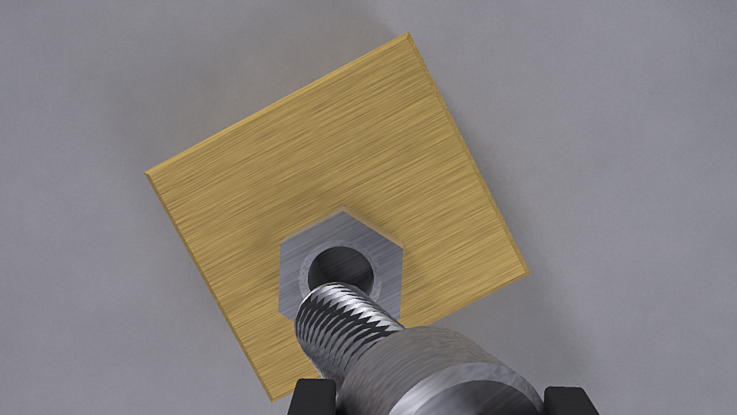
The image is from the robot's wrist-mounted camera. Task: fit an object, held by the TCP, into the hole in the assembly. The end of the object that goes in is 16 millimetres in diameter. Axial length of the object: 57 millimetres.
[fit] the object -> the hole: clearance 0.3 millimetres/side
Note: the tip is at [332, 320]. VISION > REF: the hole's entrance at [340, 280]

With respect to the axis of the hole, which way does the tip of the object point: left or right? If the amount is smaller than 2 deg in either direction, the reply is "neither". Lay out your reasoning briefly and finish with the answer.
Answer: Tip at [332, 320]
30 mm back along its center line: [388, 379]
If it were straight, that would be at [319, 374]
The difference has a component of 68.6 px right
At about 6.53 px/mm, that's 68.6 / 6.53 = 10.5 mm
Its tail end leans asin(10.5 / 30) = 20° that way, so its tip points left
Answer: Left
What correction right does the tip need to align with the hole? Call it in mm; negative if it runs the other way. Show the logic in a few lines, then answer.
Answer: Tip at [332, 320], hole at [340, 280]
Gap along the axis ≈ 42.4 mm
Pushed straight in, it lands at [344, 273]
Its miss has a component of 3.7 px right
Scale that way ≈ 4.05 px/mm
Offset = 3.7 / 4.05 = 0.9 mm
Answer: -0.9
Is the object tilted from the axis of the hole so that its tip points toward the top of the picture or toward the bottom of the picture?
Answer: Up
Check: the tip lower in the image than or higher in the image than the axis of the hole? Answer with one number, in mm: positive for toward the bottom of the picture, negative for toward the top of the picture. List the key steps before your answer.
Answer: Tip at [332, 320], hole at [340, 280]
Gap along the axis ≈ 42.4 mm
Pushed straight in, it lands at [344, 273]
Its miss has a component of 6.9 px toward the top of the picture
Scale that way ≈ 3.98 px/mm
Offset = 6.9 / 3.98 = 1.7 mm
Answer: -1.7
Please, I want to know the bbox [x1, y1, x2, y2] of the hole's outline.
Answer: [307, 247, 373, 313]
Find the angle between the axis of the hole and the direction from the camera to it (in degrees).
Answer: 13
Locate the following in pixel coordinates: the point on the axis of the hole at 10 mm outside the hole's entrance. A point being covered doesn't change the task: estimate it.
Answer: [337, 290]
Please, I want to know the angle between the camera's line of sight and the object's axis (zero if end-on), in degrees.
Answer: 25
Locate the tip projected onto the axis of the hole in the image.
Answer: [327, 329]
